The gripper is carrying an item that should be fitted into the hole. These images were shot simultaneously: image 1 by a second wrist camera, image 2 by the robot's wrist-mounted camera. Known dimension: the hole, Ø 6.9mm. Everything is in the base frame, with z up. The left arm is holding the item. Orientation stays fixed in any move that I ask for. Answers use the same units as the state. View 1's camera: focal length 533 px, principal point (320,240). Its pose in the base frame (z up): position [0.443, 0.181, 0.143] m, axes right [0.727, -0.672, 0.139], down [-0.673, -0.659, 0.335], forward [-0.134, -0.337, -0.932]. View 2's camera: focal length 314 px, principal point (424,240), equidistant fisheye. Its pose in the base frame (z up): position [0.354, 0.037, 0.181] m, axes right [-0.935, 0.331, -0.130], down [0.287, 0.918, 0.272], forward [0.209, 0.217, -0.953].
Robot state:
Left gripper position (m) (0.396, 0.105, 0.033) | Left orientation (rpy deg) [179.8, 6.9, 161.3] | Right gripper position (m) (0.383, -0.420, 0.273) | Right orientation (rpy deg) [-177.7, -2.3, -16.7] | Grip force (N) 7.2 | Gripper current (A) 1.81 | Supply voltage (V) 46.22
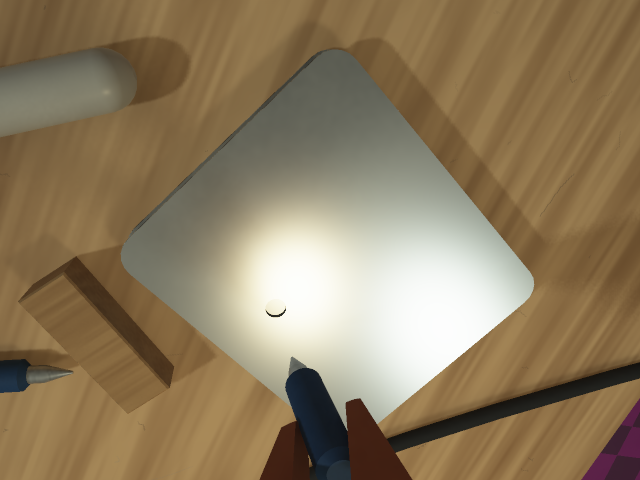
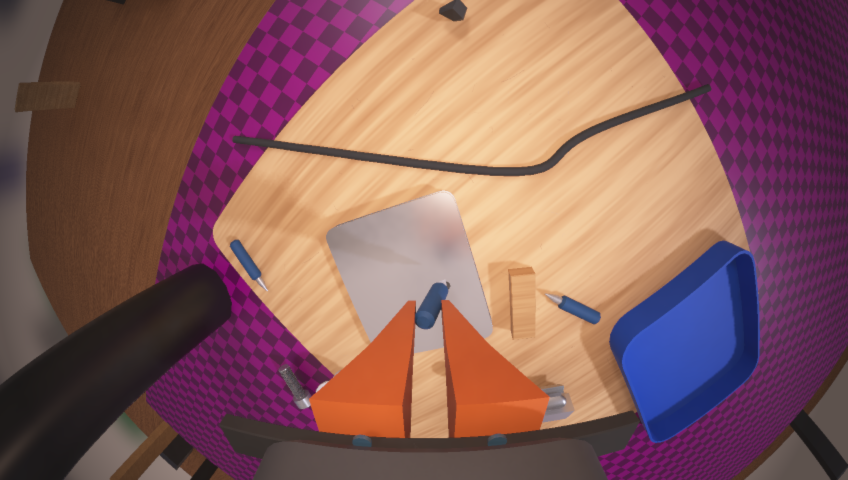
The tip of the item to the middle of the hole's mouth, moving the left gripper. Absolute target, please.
(0.400, 0.115, 0.018)

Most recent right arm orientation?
[-177.7, -2.3, -16.7]

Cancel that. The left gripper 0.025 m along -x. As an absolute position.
(0.371, 0.105, 0.033)
